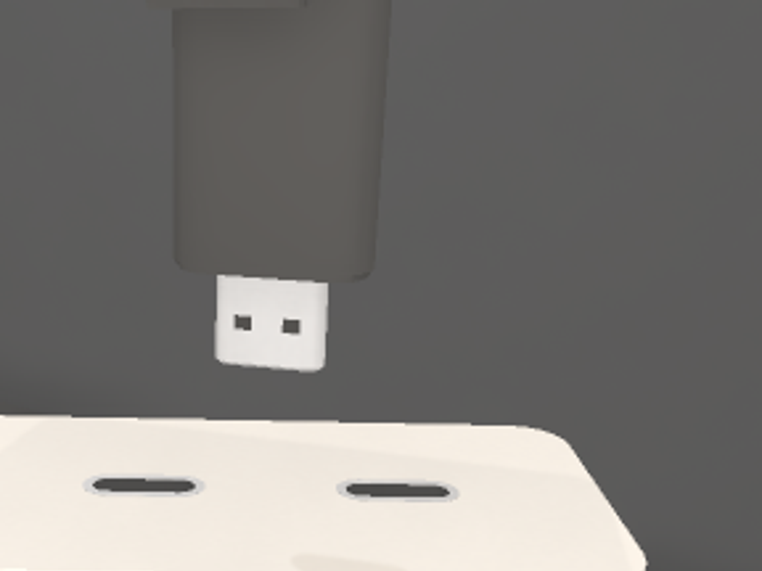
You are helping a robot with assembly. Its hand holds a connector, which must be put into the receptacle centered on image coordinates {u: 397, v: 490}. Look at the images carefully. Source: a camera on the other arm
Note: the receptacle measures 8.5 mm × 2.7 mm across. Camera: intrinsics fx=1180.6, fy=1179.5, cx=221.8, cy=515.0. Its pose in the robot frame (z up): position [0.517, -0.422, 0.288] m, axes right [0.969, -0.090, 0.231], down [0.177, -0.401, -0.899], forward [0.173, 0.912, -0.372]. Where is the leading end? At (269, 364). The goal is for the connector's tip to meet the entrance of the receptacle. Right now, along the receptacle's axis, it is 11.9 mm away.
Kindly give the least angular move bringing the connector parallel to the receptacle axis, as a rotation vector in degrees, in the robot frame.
[1, 0, 0]

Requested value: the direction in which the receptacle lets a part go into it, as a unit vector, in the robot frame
[0.22, 0.02, -0.98]

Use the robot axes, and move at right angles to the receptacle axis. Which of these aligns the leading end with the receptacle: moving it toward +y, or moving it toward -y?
+y

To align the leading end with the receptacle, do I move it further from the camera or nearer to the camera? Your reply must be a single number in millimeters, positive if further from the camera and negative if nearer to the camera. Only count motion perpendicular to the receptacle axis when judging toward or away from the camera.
+5

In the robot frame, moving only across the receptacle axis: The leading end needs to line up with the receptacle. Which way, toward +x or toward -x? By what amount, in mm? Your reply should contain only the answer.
11 mm +x

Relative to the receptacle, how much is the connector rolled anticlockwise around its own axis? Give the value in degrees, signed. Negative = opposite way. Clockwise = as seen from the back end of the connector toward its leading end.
-15

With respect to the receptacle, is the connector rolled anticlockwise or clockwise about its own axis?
Clockwise

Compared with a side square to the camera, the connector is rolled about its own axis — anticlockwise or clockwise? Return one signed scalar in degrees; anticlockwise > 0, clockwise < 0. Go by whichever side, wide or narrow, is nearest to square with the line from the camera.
-13

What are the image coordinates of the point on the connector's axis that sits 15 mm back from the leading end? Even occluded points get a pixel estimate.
(276, 156)

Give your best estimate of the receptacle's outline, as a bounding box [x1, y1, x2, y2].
[346, 483, 449, 498]

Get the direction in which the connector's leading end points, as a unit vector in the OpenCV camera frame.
[-0.01, 0.92, 0.40]

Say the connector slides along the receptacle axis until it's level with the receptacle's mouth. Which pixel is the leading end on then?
(264, 508)

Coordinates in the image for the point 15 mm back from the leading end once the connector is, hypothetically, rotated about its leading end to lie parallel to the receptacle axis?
(276, 157)

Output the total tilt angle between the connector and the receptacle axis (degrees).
1

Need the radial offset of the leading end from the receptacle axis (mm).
12
